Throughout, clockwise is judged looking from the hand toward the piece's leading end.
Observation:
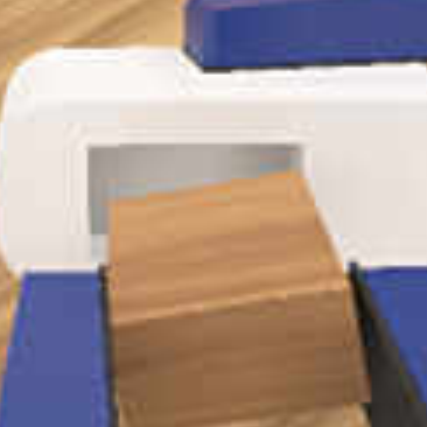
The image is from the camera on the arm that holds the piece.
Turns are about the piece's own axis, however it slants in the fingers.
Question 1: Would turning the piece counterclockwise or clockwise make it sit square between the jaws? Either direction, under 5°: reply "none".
clockwise
